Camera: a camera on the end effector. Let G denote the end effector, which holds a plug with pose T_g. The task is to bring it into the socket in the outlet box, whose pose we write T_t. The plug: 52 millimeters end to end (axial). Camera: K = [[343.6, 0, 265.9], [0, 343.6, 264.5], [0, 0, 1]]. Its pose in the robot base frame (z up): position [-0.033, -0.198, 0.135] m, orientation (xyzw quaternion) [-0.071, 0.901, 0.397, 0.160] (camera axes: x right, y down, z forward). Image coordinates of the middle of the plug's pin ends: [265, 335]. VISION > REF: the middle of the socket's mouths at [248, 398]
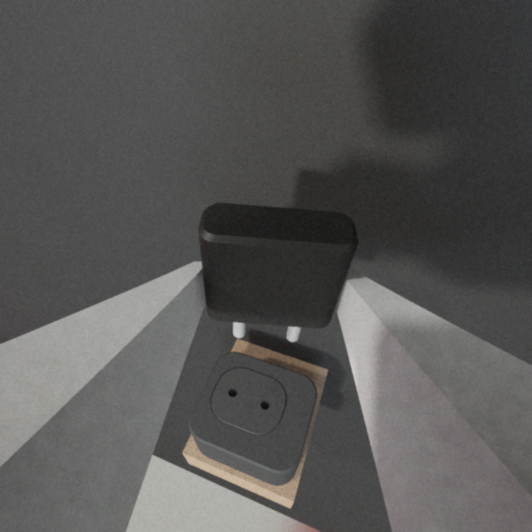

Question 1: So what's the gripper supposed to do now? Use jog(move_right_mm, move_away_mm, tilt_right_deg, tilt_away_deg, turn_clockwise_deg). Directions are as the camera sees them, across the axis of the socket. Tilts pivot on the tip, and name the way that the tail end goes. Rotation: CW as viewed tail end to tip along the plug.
jog(-7.7, 8.3, -3, -1, 18)
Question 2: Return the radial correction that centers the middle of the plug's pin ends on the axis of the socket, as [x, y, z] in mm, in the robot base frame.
[10.3, -0.2, -4.8]
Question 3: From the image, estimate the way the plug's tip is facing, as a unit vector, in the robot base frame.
[0.06, 1.00, 0.03]
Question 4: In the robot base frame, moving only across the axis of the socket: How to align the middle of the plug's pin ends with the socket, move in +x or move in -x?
+x
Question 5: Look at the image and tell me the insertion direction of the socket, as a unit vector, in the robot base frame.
[0.02, 1.00, 0.00]
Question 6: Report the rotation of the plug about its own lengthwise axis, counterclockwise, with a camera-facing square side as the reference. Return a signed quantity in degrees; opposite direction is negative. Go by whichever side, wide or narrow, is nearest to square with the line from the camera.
3
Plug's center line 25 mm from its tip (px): [271, 291]
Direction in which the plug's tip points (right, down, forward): [-0.06, 0.68, 0.73]
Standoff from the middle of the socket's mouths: 80.5 mm
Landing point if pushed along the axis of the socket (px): [263, 413]
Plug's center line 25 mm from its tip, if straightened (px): [267, 292]
